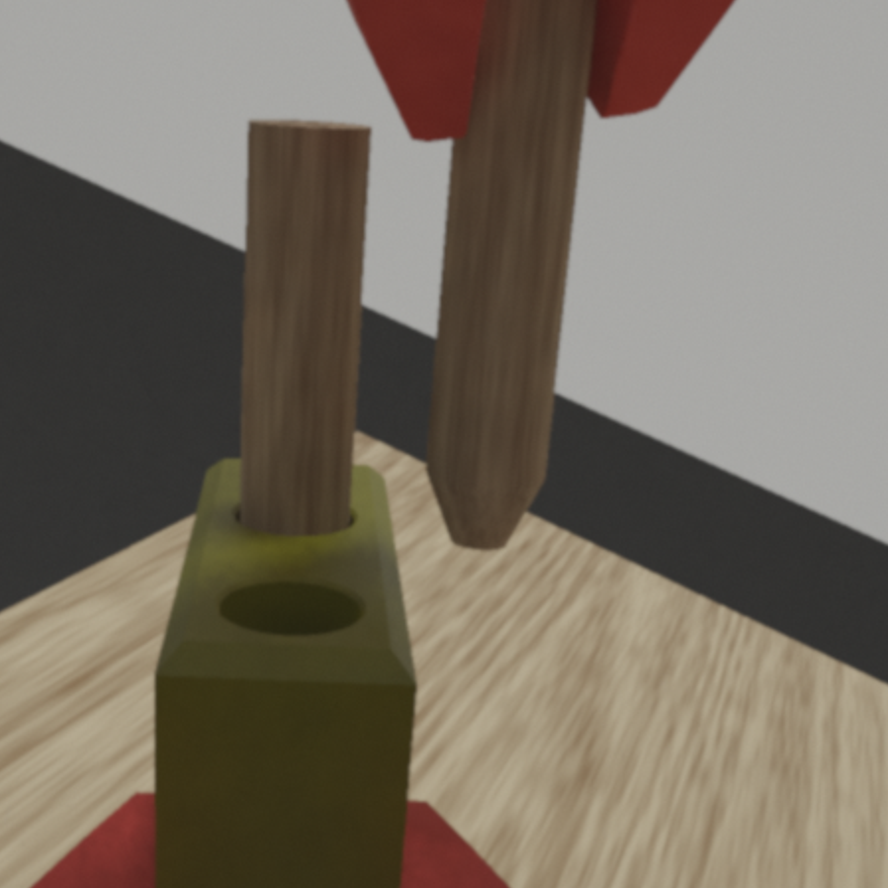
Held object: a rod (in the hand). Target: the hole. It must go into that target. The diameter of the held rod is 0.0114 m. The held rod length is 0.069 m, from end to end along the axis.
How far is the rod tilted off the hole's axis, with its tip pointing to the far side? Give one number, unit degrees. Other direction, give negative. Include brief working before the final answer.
If it were straight, the rod would be seen about 70° from end-on
It's seen about 75° from end-on
Its back end leans 75 - 70 = 5° to the far side, so its tip points to the near side
Answer: -5

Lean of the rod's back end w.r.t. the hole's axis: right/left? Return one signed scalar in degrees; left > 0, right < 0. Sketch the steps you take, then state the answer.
Tip at (478, 542)
30 mm back along its center line: (508, 222)
If it were straight, that would be at (509, 224)
The difference has a component of 0.9 px right
At about 11.25 px/mm, that's 0.9 / 11.25 = 0.1 mm
Its back end leans asin(0.1 / 30) = 0° that way
Answer: 0

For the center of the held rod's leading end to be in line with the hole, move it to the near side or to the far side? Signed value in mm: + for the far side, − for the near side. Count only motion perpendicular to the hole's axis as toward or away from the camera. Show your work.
Tip at (478, 542), hole at (290, 604)
Gap along the axis ≈ 1.0 mm
Pushed straight in, it lands at (477, 552)
Its miss has a component of 64.2 px to the far side
Scale that way ≈ 4.02 px/mm
Offset = 64.2 / 4.02 = 16.0 mm
Answer: -16.0

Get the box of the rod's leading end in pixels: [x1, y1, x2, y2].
[450, 535, 506, 550]

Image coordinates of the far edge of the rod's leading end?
(477, 535)

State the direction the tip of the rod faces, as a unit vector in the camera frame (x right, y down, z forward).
[-0.06, 0.95, 0.31]

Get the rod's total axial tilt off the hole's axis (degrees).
5

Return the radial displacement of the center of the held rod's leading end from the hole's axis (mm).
23.2
